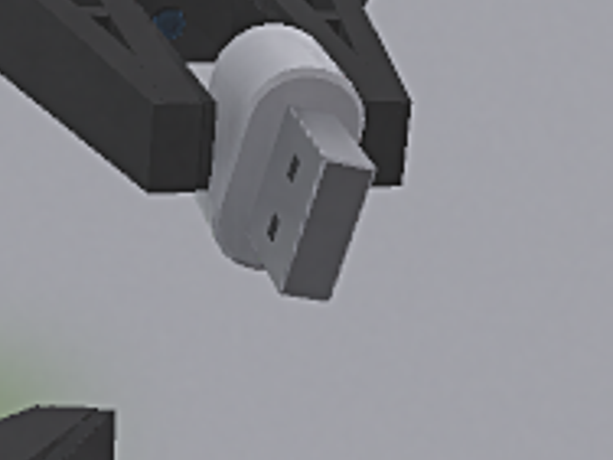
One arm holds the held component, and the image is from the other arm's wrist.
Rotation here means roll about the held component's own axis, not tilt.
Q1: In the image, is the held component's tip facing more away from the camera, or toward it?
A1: toward
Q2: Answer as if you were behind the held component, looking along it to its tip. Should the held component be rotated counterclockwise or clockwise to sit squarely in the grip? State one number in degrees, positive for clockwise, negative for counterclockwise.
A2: 12
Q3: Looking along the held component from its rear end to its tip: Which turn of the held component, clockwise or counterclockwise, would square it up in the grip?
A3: clockwise
